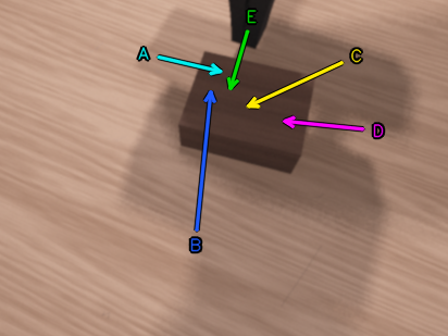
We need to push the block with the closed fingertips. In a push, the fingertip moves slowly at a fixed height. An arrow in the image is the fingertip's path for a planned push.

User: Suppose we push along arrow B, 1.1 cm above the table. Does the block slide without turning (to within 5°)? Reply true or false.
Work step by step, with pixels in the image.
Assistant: The push goes from [196, 229] to [210, 92].
In the image, it goes mostly up.
The center of mass is at [246, 111].
The push's line passes left of the center of mass.
Pushing up, left of the center of mass, turns it clockwise.
Answer: false
